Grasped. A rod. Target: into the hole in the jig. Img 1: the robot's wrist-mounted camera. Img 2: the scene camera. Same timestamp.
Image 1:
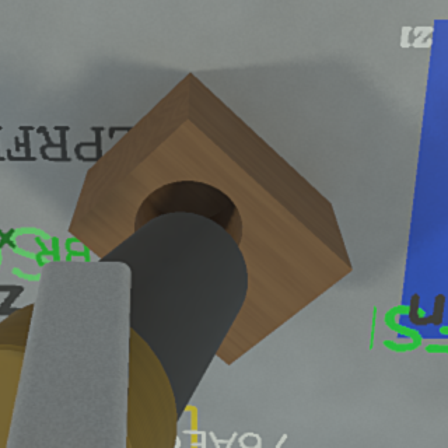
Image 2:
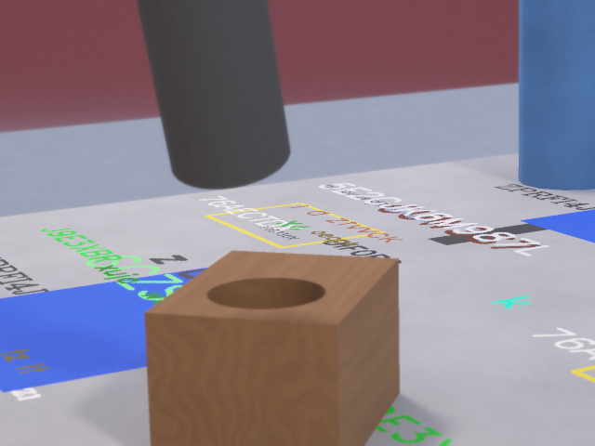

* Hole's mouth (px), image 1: [188, 229]
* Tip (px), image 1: [184, 274]
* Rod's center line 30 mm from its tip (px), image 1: [142, 324]
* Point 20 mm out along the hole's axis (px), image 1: [186, 270]
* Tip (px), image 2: [230, 157]
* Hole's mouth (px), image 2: [266, 292]
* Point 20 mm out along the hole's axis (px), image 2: [264, 213]
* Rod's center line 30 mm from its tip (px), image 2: [210, 44]
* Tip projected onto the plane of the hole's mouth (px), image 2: [235, 297]
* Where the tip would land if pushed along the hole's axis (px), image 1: [187, 201]
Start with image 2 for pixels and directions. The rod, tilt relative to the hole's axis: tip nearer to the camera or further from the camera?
Further
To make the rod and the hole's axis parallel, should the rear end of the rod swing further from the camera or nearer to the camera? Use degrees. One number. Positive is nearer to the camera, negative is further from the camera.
-19
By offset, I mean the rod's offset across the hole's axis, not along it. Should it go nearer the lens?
No
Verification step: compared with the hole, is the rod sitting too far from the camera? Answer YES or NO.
NO
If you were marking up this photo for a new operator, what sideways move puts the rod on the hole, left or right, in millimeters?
Right, 7.6 mm
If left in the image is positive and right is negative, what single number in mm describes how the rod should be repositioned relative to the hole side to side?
-7.6 mm
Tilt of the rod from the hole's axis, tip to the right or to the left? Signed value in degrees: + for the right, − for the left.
+7
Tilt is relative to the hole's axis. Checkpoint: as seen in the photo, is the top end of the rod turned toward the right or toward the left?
left
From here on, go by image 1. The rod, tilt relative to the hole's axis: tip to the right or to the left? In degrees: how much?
Right, 15°
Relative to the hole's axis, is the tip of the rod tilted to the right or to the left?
Right
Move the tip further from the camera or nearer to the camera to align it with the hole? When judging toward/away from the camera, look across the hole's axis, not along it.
Further
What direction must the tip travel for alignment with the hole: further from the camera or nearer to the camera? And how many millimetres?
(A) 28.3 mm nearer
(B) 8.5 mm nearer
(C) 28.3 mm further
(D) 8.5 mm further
D
